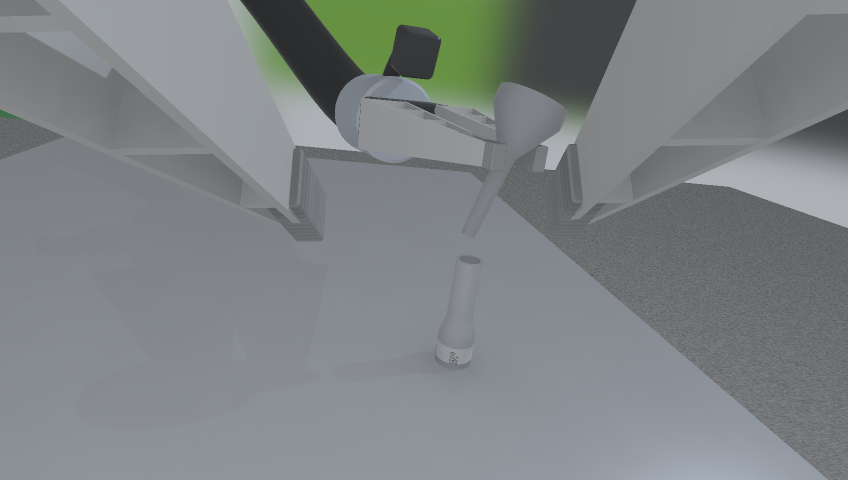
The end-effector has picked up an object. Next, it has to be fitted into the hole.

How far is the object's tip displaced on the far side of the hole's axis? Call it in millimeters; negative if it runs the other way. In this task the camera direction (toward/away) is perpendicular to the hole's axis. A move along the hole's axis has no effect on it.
-1.1
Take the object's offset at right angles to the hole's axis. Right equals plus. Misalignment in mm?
-3.7 mm
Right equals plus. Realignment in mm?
3.7 mm
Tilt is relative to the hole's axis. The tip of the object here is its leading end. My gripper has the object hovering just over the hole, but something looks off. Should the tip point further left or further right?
Further right.
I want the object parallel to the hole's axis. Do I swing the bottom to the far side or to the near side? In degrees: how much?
13.1° to the far side
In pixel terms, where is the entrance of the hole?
[469, 259]
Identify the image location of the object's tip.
[467, 235]
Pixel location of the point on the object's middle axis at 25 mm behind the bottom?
[487, 195]
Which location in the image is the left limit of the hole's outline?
[459, 257]
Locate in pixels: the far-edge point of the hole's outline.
[470, 255]
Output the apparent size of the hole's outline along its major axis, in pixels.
22
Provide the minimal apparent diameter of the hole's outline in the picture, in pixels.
8
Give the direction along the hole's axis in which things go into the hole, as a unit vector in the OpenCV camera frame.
[-0.13, 0.93, 0.34]
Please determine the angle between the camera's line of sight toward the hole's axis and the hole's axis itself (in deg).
68.9
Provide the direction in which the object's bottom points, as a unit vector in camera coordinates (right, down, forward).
[-0.43, 0.89, 0.14]
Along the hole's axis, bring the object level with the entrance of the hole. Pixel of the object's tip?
[463, 259]
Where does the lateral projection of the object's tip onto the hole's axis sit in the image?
[474, 235]
